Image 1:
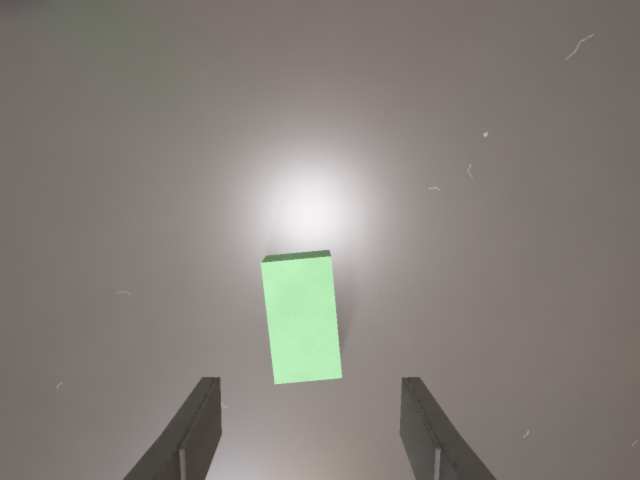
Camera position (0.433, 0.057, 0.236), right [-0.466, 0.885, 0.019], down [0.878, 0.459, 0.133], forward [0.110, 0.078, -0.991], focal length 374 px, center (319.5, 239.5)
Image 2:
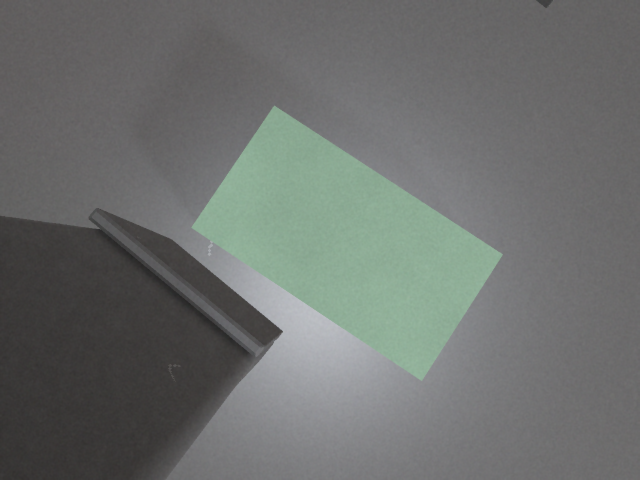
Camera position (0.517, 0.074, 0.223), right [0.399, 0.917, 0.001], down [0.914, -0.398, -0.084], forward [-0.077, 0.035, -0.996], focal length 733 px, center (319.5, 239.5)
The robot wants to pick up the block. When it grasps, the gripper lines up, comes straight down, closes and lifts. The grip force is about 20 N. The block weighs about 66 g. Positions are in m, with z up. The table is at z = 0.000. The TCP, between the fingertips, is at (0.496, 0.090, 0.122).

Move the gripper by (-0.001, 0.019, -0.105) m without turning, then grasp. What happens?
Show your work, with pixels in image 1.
Open fingertips: (291, 318) and (388, 318)
Their height above the table: 0.017 m
Way in: a finger hits the block at (289, 338).
Answer: A finger hits the block on the way in.

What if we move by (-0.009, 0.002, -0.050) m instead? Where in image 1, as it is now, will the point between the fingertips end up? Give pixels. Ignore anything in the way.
(324, 329)

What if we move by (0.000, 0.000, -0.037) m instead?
(311, 355)

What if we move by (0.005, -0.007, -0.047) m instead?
(292, 349)
